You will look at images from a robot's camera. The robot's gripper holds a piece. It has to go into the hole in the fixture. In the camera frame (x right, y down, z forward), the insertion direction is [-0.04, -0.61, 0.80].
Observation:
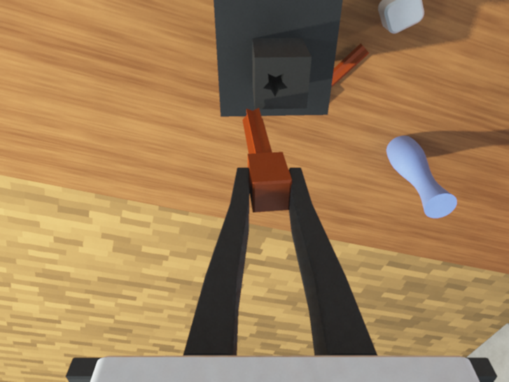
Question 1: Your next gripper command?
Tilt the piece's back end 4.1° left, pivoting on its tip. Move the piece 18 mm right and 16 mm closer to the camera. Then slide it straight in.

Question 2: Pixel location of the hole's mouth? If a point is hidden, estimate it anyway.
[275, 84]

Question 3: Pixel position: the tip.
[252, 116]

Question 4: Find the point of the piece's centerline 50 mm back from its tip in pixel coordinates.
[262, 156]

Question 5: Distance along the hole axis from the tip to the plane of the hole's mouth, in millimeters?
8 mm

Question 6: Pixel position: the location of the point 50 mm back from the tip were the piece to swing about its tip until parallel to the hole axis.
[255, 157]

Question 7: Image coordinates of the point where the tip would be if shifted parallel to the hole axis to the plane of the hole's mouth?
[252, 110]

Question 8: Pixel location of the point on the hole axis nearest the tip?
[276, 89]
